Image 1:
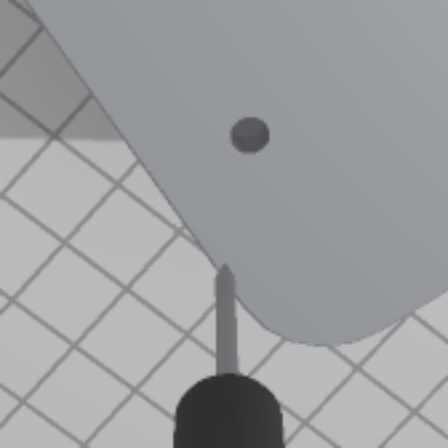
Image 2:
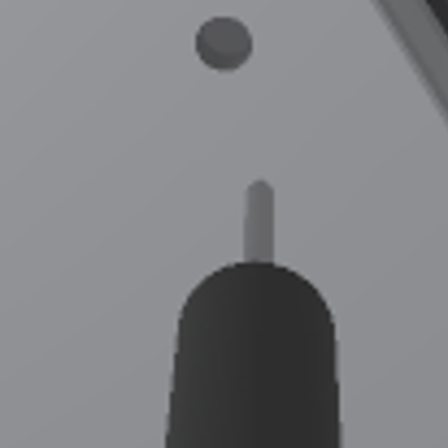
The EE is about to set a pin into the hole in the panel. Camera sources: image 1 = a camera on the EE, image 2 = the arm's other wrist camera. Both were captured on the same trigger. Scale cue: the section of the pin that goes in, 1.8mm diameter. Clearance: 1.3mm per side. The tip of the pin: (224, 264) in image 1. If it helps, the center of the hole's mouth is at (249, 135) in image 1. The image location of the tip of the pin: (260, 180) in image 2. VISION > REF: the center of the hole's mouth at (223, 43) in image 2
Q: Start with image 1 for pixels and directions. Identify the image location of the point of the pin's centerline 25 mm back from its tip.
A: (228, 423)
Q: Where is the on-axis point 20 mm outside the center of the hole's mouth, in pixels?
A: (270, 219)
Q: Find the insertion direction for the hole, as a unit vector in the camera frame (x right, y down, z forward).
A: [-0.07, -0.23, 0.97]
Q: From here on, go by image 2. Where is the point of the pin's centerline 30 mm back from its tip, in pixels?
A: (255, 377)
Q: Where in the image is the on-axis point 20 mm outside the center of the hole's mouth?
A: (195, 128)
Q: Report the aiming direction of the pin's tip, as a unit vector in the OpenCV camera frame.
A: [0.11, -0.12, 0.99]
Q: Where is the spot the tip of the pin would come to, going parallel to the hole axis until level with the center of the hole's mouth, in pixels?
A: (292, 49)
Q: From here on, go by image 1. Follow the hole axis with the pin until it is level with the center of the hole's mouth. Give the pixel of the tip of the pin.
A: (202, 136)
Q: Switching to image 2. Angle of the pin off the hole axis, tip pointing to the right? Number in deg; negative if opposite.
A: -4
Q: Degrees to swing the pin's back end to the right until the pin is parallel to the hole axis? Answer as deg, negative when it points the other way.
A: -4
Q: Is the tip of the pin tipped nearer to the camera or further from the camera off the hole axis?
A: Further
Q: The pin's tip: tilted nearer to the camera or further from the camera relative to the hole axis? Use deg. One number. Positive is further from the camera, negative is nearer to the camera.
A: 2
